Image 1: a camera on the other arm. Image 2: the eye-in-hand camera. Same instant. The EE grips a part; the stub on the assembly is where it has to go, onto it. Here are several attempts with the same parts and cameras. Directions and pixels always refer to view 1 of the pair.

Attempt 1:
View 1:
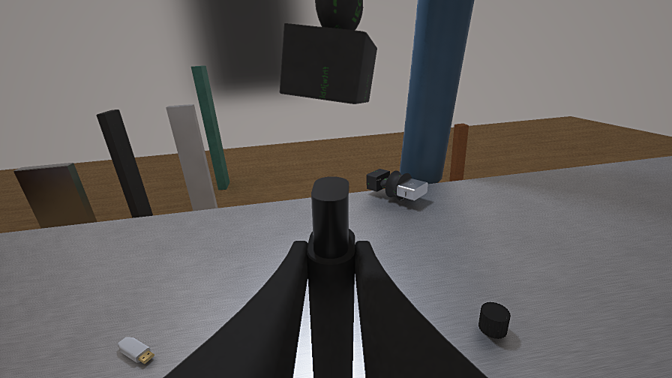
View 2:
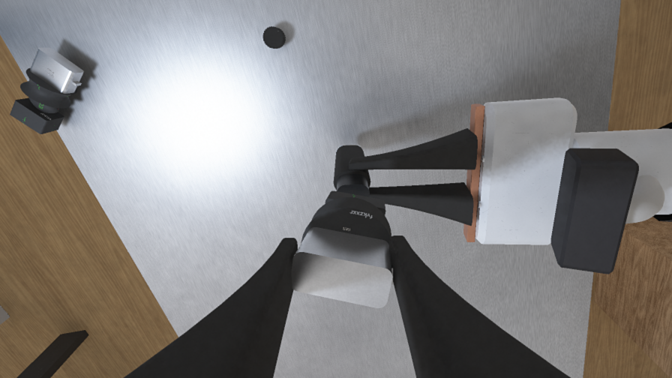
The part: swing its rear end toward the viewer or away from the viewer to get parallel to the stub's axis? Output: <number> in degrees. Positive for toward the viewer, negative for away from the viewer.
5

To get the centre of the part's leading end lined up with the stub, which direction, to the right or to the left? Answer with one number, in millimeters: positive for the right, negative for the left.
0

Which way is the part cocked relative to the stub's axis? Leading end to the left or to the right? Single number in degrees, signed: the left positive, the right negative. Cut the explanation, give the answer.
8

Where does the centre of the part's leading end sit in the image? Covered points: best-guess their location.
[329, 98]

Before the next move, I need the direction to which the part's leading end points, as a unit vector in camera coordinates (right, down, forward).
[-0.13, 0.94, 0.31]

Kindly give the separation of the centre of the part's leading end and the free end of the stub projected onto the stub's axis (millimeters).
33 mm

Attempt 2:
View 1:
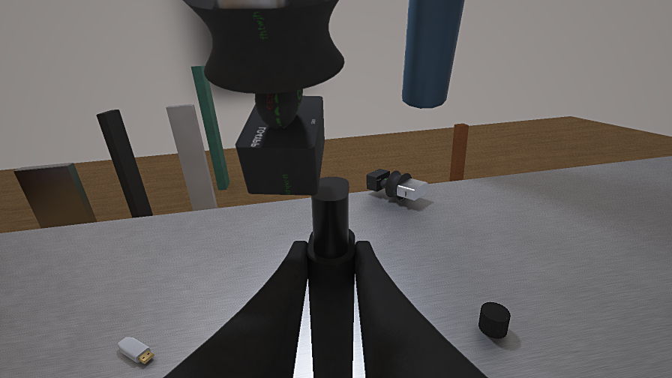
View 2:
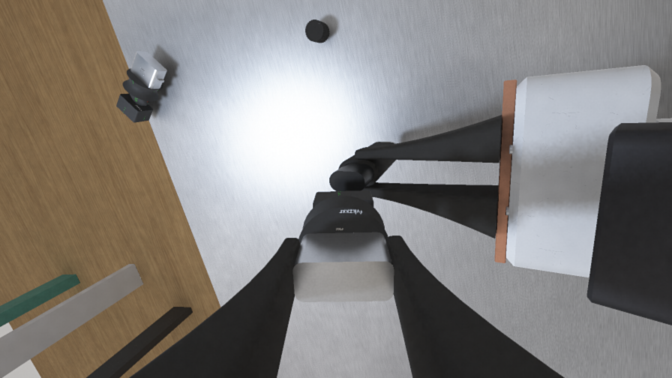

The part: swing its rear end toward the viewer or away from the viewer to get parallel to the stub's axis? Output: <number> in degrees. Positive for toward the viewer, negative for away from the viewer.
-19

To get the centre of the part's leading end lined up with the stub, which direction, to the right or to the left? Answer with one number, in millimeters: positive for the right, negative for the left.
15

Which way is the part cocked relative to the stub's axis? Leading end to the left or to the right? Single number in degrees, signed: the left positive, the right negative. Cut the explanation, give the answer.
-2

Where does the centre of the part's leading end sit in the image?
[289, 164]

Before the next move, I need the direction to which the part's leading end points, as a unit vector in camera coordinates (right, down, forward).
[0.01, 0.74, 0.67]

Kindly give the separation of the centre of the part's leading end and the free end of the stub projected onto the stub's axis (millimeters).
10 mm
